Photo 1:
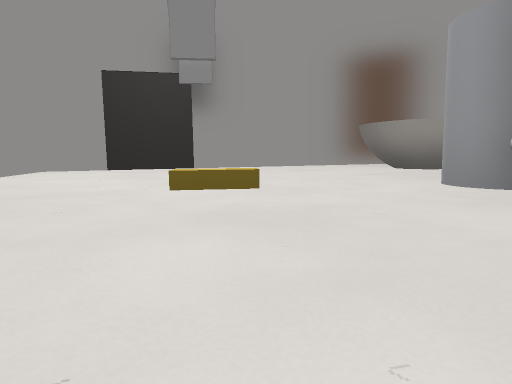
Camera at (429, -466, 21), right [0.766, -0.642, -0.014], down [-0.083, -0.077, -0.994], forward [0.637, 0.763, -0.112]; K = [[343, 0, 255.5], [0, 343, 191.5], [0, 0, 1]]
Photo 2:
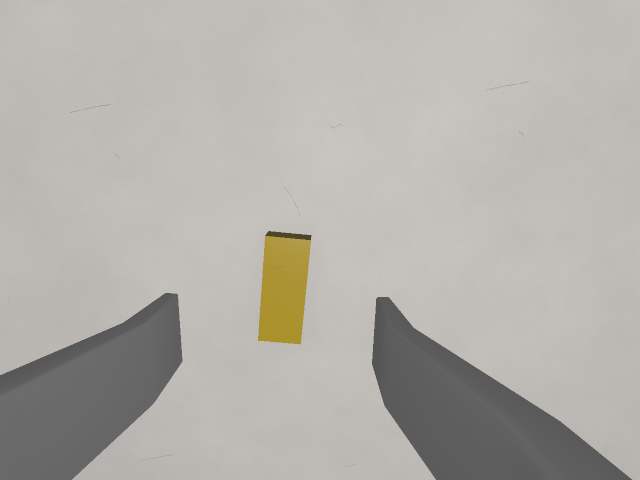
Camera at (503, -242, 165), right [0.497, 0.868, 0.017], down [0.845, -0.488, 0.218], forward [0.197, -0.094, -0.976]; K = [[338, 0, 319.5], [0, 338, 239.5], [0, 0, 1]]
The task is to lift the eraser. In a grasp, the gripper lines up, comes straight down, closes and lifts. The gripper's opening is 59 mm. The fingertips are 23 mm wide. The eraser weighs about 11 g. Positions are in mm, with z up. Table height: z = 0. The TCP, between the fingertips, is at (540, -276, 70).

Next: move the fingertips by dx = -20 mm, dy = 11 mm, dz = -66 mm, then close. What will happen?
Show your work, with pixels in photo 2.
Open fingertips: (228, 220) and (351, 223)
Their height above the table: 5 mm
Way in: clear.
The fingers overlap it by 7 mm from their tips.
Width at the pads: 21 mm
Once gripped, the pads press on it head-on.
Weight: about 11 g
Center of mass: (284, 287), 25 mm horizontally from the middle of where it's gripped
The pads can hold that.
Answer: It's held firmly, and lifts cleanly.

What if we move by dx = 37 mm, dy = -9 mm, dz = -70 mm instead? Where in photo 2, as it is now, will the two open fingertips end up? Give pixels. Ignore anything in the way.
(257, 330) and (368, 332)

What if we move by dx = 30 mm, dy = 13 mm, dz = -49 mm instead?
(283, 317) and (411, 319)

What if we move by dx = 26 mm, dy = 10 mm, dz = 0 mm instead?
(254, 380) and (440, 382)

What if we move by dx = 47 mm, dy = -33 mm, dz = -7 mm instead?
(188, 465) and (352, 466)

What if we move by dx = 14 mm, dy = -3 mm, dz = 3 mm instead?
(196, 375) and (389, 377)

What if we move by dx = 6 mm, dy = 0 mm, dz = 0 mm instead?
(191, 344) and (382, 346)
